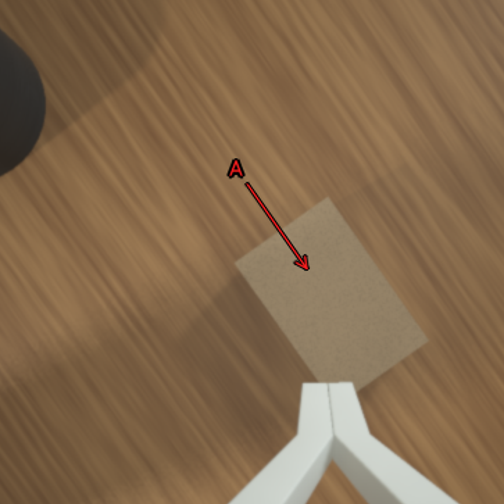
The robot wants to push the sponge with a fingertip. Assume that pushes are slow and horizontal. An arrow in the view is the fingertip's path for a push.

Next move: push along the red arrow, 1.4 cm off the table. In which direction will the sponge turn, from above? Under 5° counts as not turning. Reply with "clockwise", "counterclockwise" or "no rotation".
no rotation
